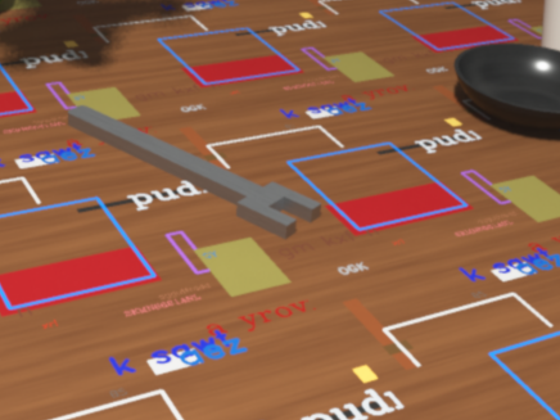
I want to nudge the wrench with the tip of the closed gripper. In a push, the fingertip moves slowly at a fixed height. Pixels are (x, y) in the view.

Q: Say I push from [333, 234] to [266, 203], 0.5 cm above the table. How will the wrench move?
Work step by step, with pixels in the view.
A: In the view, it goes mostly left.
The center of mass is at [191, 169].
The push's line passes through the center of mass.
Pushing left, through the center of mass, slides it with almost no turn.
Answer: It slides along with almost no turn.
